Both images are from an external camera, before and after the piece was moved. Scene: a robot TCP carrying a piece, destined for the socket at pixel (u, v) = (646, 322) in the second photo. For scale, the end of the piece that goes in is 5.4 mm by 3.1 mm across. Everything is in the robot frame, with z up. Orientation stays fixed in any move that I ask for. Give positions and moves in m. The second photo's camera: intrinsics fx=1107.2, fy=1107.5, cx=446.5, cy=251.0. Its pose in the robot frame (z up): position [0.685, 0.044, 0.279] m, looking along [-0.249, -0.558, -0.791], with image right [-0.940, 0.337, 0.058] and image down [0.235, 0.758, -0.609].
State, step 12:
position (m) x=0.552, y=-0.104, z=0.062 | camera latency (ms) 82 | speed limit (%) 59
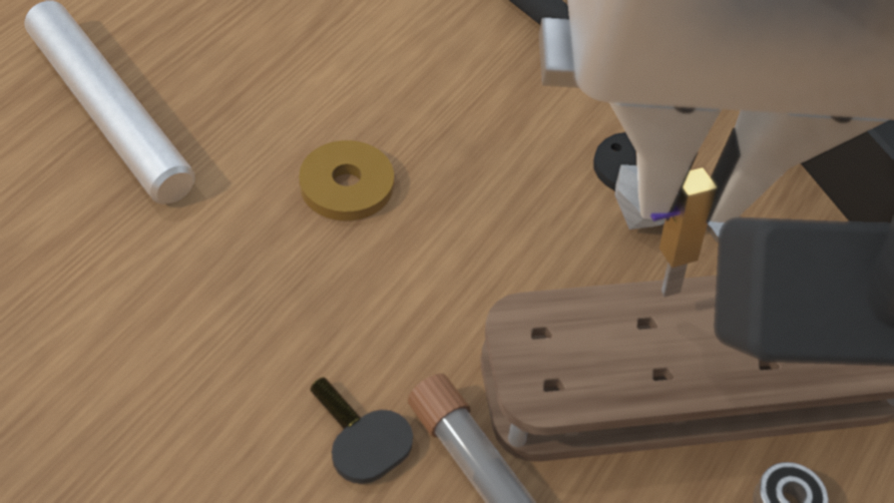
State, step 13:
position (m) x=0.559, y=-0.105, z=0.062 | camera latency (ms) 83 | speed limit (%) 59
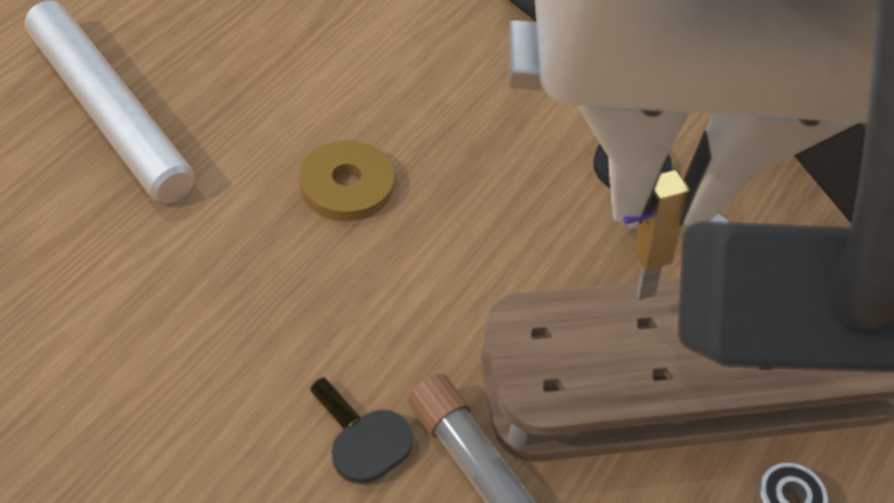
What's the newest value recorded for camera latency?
83 ms

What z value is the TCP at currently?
0.062 m

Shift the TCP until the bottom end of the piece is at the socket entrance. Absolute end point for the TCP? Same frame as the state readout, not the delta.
x=0.558, y=-0.102, z=0.051

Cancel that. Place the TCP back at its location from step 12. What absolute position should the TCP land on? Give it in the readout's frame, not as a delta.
x=0.552, y=-0.104, z=0.062
